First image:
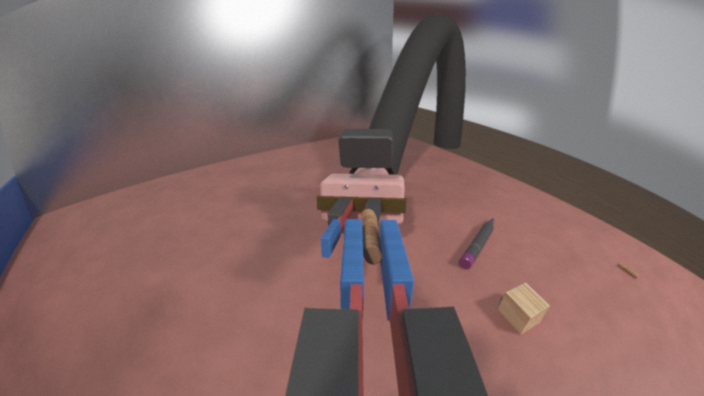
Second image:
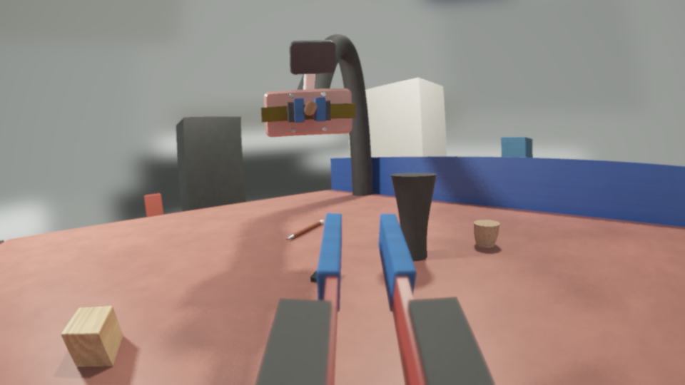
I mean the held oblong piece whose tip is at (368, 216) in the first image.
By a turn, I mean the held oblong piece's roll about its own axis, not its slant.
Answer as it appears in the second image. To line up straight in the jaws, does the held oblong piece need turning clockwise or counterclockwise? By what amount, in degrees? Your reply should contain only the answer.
counterclockwise, 25°
